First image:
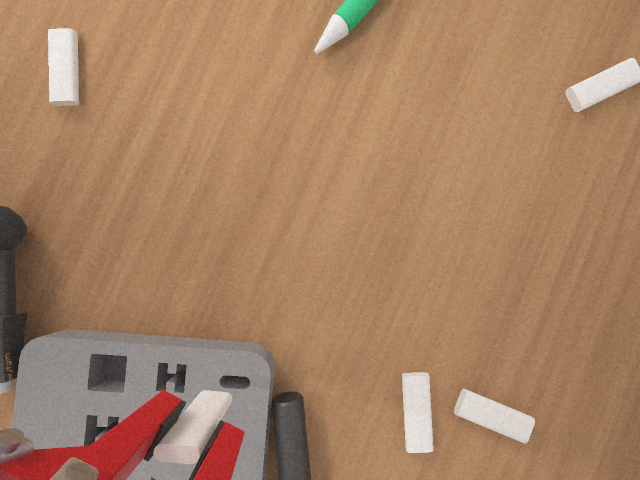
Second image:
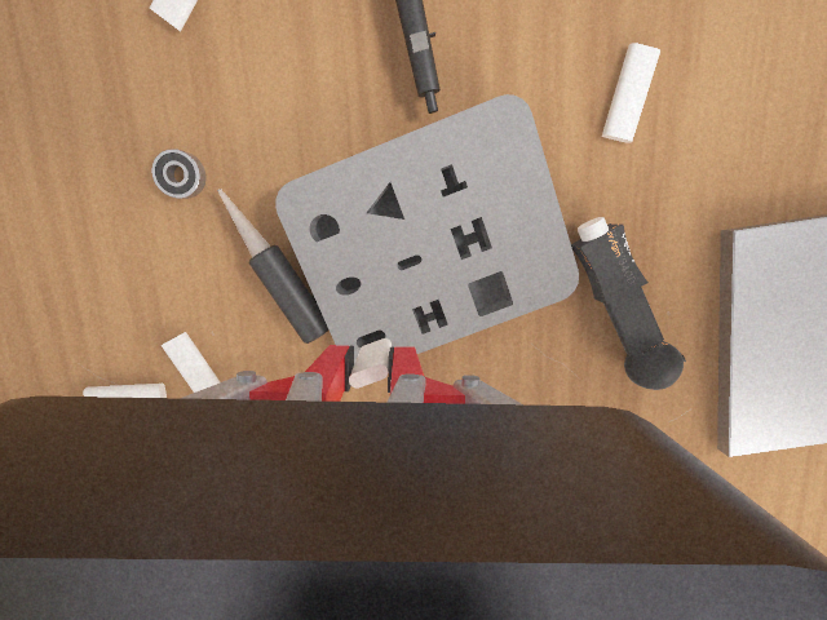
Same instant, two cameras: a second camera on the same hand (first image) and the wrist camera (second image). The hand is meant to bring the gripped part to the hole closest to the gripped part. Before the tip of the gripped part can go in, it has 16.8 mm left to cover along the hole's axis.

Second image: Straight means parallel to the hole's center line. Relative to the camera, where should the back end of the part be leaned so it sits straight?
Away from the camera
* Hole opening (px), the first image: (234, 382)
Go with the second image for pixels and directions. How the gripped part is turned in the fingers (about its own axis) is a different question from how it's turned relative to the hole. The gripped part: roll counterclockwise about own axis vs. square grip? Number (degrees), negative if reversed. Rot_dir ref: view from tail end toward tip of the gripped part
22
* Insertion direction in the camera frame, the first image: [-0.02, 0.04, 1.00]
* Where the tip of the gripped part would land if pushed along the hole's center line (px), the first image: (226, 381)
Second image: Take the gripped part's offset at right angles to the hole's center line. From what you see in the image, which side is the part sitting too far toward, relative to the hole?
The right
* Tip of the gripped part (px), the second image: (375, 348)
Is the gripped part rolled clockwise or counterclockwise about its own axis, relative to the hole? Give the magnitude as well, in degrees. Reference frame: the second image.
Clockwise, 1°
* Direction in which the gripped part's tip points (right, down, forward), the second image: [-0.02, -0.19, 0.98]
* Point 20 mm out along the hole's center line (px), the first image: (222, 401)
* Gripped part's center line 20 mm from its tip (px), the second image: (371, 362)
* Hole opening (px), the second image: (370, 339)
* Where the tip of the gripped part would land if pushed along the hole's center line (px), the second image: (378, 336)
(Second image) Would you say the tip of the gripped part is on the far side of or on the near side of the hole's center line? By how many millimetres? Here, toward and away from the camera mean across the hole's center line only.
Near side, 2.0 mm
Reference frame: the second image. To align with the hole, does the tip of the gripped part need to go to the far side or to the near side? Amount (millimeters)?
Far side, 2.0 mm
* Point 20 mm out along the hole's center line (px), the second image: (366, 353)
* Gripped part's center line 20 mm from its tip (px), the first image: (196, 425)
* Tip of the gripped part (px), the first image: (215, 397)
